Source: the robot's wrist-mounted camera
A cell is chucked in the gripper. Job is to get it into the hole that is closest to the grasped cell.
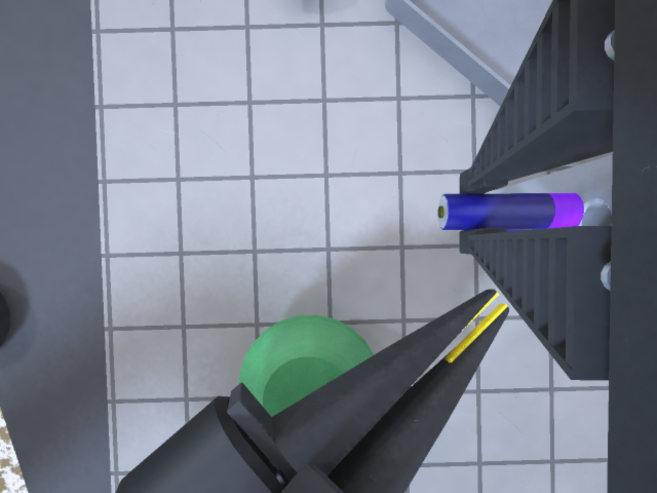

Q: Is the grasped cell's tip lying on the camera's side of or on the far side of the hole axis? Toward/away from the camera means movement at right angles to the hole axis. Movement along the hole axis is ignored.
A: Camera's side

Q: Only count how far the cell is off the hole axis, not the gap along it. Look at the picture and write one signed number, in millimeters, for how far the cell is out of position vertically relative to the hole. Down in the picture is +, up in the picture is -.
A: -3.7 mm

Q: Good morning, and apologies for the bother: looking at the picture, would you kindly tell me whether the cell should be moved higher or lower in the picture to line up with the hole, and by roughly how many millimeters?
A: Lower, by 3.7 mm

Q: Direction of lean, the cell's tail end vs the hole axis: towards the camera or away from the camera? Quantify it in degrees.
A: Away, 2°

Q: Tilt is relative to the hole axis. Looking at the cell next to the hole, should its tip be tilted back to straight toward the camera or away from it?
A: Its tip should be tilted back away from the camera.

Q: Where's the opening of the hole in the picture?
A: (592, 221)

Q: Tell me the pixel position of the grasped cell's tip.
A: (572, 211)

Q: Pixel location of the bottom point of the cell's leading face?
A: (570, 229)

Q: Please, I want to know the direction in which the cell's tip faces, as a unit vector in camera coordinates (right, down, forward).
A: [1.00, 0.00, -0.04]

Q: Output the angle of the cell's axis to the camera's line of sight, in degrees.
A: 58°

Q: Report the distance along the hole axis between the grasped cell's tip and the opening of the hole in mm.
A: 10.0 mm

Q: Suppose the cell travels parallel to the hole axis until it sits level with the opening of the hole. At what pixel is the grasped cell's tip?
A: (597, 212)
